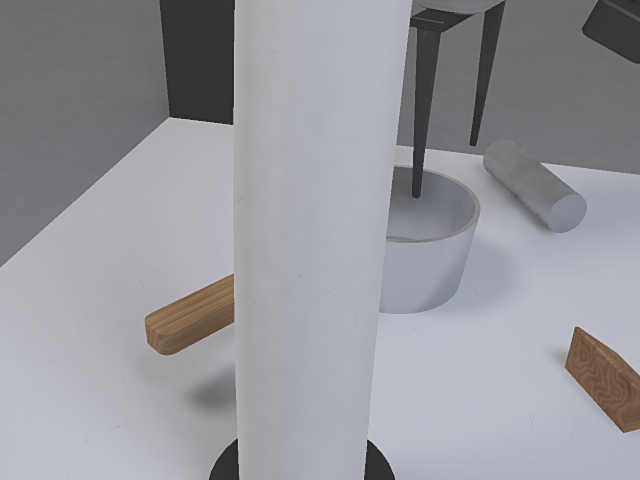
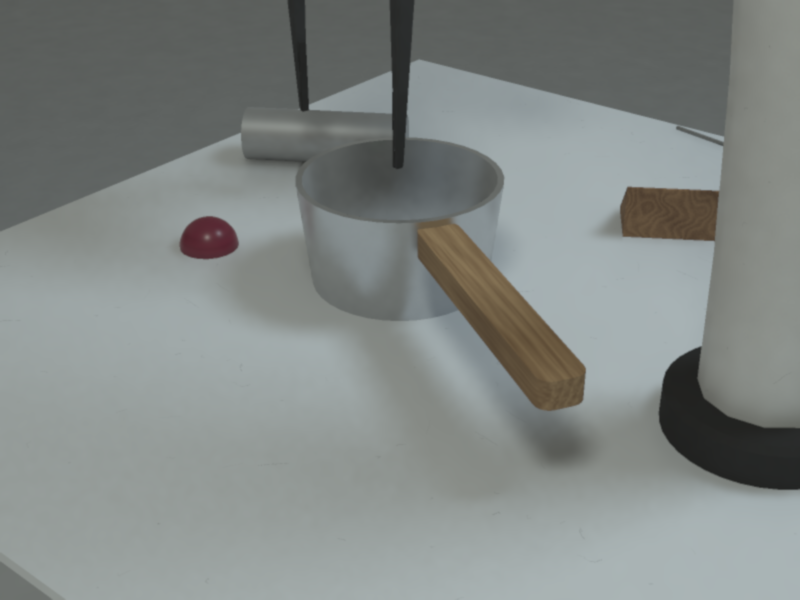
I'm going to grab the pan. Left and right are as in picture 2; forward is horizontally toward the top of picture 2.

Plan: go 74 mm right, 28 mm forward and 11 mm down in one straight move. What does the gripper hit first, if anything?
The pan
